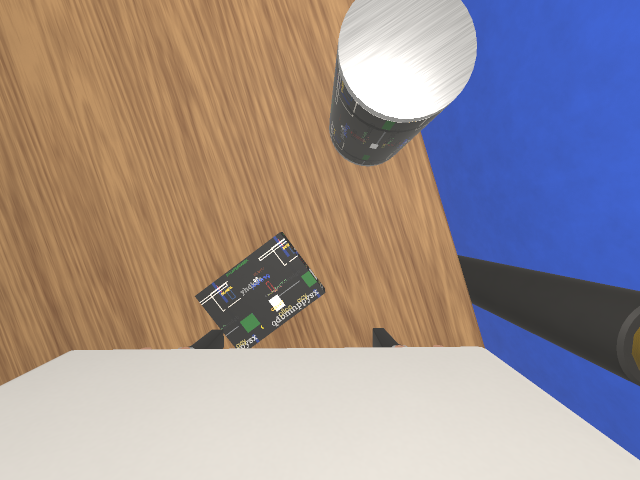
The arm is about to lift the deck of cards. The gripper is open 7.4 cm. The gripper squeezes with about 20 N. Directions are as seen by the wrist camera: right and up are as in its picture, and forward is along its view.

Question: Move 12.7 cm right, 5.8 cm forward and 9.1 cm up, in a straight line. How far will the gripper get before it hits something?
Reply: All the way

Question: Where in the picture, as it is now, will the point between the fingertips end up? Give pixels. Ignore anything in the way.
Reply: [480, 181]

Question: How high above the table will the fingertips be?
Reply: 6.4 cm

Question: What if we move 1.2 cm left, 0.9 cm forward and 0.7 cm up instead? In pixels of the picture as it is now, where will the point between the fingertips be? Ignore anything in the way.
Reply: [277, 318]

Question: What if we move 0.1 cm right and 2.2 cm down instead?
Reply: [300, 381]
